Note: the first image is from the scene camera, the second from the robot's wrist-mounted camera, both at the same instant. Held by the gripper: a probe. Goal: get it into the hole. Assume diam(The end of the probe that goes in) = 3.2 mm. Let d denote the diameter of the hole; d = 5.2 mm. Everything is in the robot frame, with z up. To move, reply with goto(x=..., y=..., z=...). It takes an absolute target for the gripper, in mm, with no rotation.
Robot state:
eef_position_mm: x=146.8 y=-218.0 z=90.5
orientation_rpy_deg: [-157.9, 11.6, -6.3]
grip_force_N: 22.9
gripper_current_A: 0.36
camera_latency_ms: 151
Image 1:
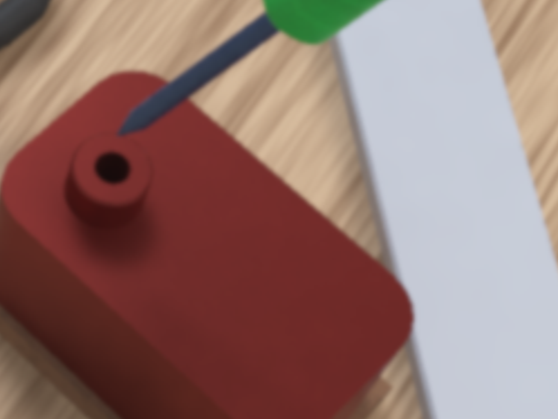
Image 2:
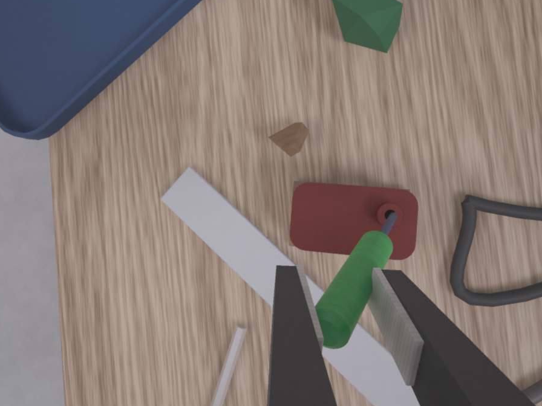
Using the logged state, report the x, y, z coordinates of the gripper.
x=146.8 y=-218.0 z=90.5
